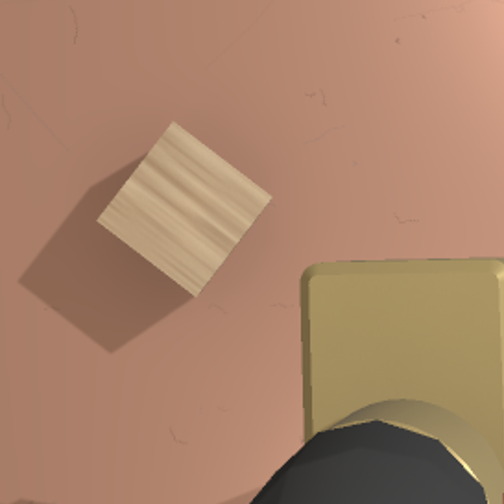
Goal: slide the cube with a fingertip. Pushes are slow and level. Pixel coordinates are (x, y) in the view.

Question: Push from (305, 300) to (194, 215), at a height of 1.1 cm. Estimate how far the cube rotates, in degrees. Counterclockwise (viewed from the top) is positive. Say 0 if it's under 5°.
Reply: 0
